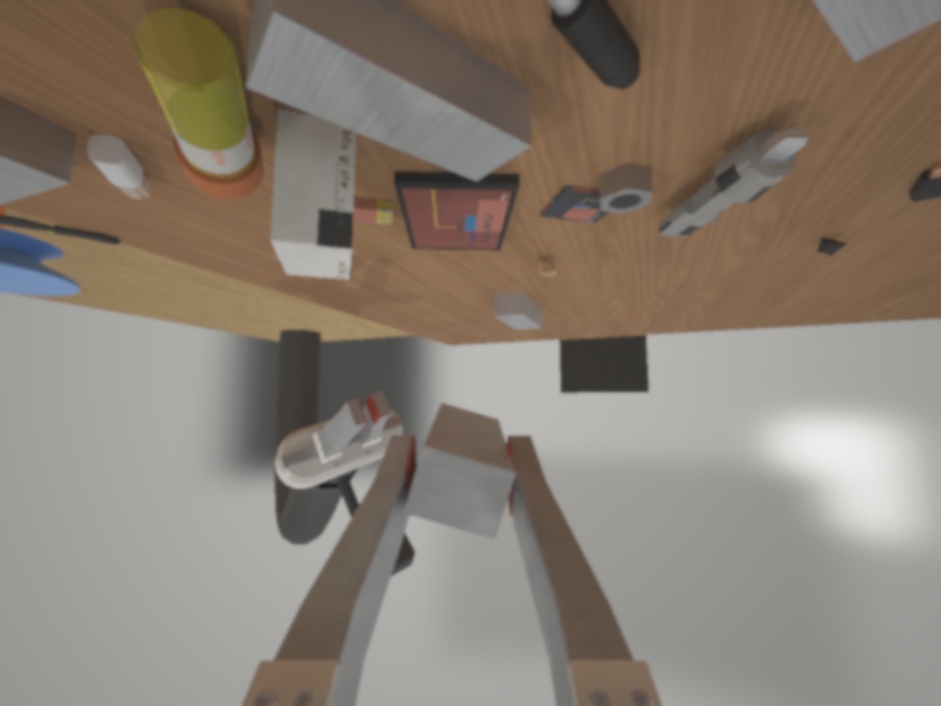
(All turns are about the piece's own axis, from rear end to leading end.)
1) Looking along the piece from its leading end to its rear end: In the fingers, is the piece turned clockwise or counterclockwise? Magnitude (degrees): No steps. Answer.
counterclockwise, 16°
